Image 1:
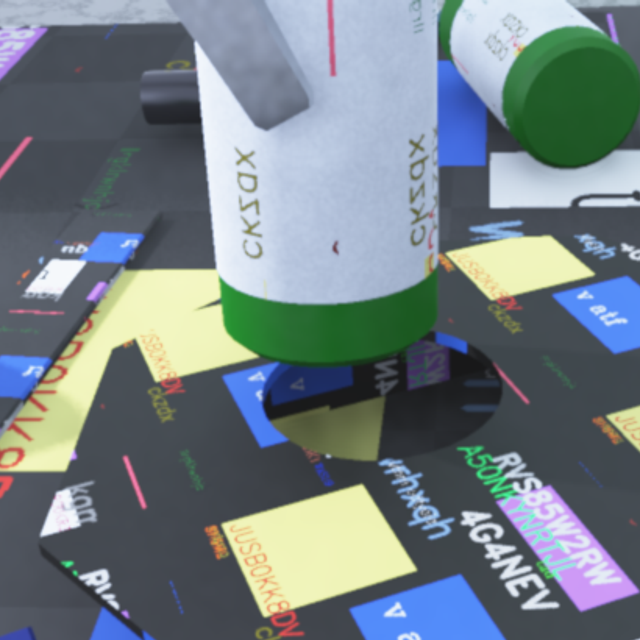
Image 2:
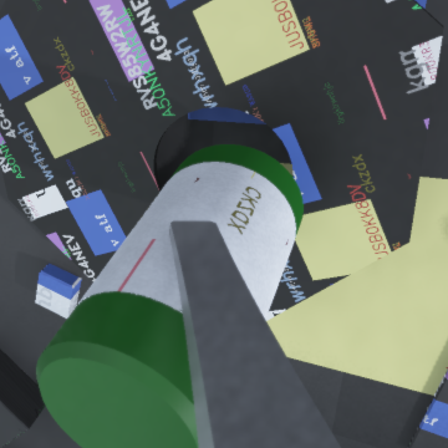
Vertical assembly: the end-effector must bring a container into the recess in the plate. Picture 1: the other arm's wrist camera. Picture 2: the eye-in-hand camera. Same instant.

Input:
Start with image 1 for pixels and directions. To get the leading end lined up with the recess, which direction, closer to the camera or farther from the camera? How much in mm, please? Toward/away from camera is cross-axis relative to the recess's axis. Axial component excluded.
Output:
2.3 mm closer

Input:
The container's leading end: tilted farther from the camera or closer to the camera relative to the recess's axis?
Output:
closer

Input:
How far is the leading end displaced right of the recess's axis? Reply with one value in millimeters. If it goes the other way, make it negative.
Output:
-7.7

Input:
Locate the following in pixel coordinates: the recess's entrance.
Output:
(382, 388)

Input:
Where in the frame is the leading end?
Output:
(331, 324)

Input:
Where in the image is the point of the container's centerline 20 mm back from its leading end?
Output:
(325, 210)

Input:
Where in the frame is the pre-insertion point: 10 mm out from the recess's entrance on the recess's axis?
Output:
(378, 338)

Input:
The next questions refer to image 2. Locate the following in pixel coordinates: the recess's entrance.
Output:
(218, 173)

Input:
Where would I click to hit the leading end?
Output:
(235, 198)

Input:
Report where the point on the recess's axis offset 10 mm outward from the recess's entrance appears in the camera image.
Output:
(209, 188)

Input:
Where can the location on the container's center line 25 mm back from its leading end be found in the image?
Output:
(206, 251)

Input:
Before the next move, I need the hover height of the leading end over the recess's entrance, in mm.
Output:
11.9

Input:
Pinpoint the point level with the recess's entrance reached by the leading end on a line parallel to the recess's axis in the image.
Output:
(246, 180)

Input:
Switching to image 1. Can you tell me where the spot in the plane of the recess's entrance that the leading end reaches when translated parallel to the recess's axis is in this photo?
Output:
(336, 384)
